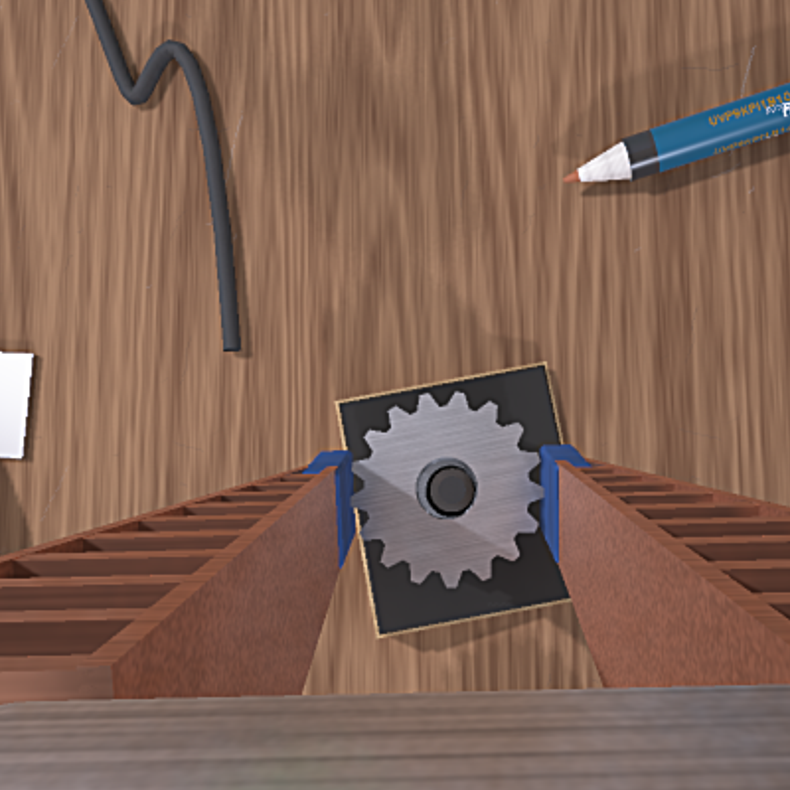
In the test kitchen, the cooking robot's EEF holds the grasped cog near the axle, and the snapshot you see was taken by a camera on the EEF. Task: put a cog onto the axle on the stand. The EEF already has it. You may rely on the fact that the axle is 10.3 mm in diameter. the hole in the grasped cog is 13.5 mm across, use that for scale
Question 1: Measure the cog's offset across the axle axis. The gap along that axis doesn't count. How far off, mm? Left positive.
1 mm
